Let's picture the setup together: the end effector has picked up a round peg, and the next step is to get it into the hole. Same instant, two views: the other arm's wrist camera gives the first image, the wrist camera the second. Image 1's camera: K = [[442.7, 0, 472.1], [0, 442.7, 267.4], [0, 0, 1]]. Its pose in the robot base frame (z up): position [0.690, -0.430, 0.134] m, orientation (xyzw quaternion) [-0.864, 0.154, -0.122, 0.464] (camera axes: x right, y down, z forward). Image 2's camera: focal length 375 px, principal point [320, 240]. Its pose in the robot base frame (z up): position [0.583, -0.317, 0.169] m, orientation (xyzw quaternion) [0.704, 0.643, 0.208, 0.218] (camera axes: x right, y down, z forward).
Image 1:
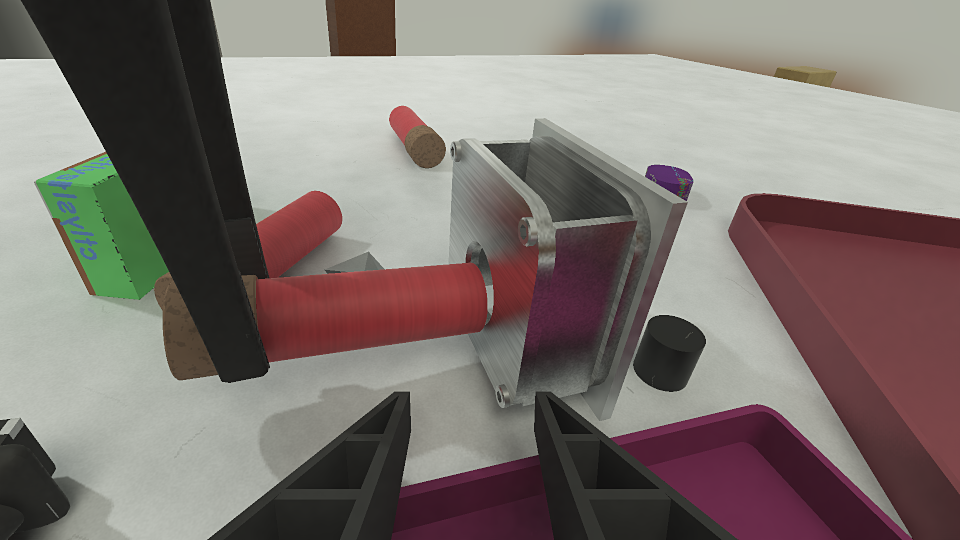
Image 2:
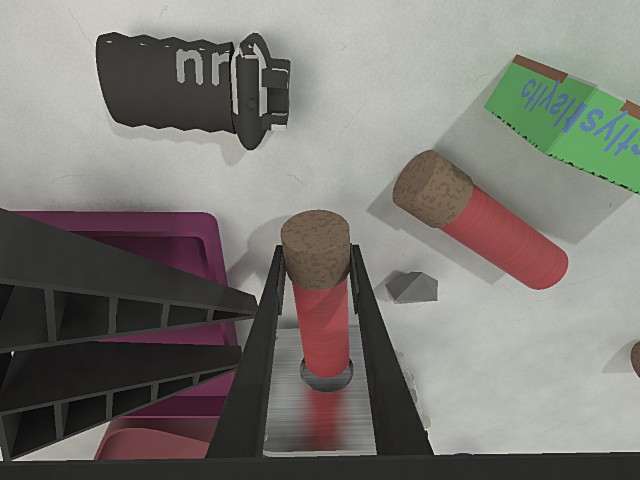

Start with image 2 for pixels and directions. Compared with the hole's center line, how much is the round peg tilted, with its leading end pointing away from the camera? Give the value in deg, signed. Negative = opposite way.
5
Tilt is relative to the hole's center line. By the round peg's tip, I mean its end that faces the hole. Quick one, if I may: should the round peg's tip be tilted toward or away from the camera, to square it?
Toward
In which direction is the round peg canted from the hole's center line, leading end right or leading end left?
right
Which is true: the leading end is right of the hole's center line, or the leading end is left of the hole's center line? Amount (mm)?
0 mm
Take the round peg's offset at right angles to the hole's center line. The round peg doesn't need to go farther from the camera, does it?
No, it doesn't.
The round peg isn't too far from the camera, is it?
Yes, it is.
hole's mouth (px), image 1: [478, 282]
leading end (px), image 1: [473, 297]
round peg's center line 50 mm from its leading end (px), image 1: [309, 315]
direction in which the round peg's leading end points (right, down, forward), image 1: [0.92, -0.08, 0.38]
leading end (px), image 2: [327, 357]
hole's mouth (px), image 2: [326, 368]
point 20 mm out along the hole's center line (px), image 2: [326, 341]
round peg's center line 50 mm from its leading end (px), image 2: [320, 289]
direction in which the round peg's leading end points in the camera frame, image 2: [0.07, 0.77, 0.64]
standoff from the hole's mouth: 1 mm
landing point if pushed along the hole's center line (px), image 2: [327, 358]
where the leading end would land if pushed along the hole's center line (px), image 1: [476, 296]
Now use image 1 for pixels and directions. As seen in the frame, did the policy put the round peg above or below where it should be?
Below
